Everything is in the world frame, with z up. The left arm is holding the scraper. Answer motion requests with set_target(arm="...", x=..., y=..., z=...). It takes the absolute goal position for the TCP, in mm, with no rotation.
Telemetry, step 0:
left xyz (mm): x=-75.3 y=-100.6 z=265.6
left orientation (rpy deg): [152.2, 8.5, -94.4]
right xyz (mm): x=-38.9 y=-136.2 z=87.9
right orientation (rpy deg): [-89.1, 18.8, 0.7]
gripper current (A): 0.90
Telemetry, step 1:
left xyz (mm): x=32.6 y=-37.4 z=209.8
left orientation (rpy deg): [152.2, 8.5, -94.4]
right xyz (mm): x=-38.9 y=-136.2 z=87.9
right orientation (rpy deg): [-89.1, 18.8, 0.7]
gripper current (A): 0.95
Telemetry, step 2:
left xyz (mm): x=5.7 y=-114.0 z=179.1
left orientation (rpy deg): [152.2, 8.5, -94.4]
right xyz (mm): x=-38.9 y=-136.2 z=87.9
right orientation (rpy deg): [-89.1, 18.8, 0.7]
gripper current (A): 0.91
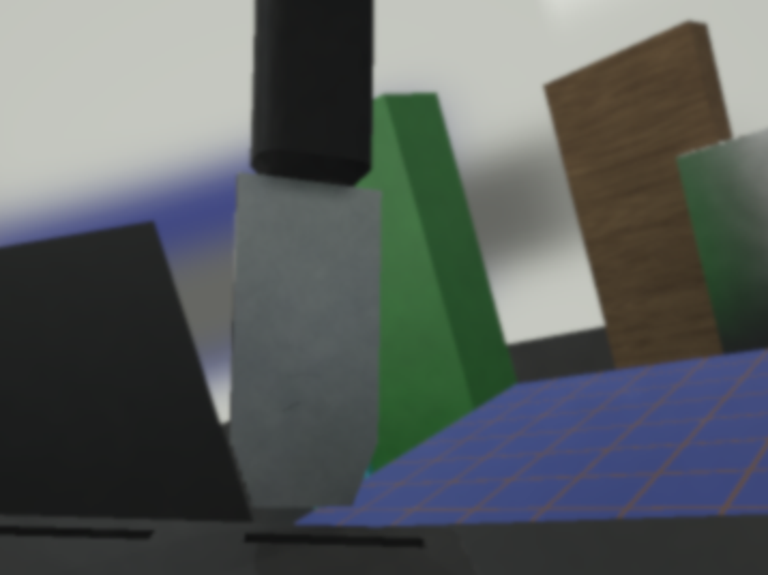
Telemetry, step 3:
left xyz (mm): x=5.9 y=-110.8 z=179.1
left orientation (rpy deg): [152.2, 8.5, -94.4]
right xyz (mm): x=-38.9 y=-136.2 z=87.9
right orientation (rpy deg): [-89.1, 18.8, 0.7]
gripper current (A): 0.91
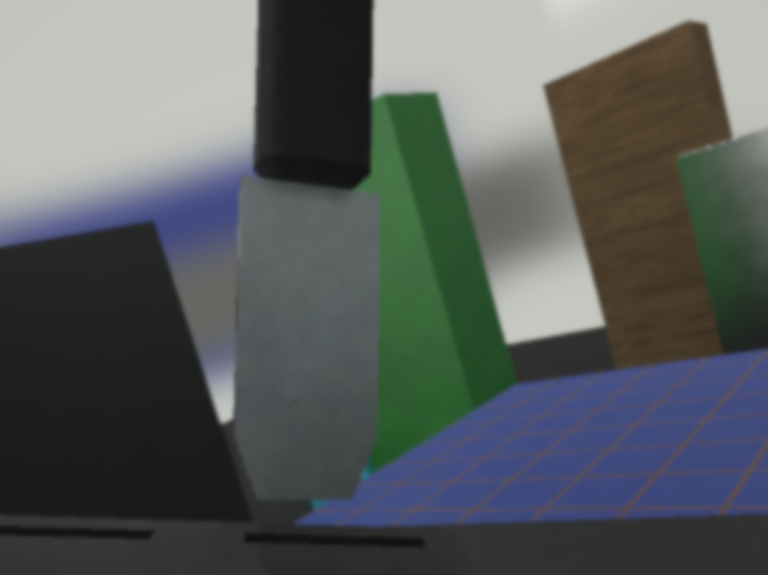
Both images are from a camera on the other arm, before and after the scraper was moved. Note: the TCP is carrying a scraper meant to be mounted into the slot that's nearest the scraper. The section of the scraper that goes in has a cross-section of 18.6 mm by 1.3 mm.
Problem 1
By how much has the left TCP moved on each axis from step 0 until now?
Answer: x=81.2 y=-10.2 z=-86.5

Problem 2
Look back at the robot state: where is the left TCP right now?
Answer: x=5.9 y=-110.8 z=179.1
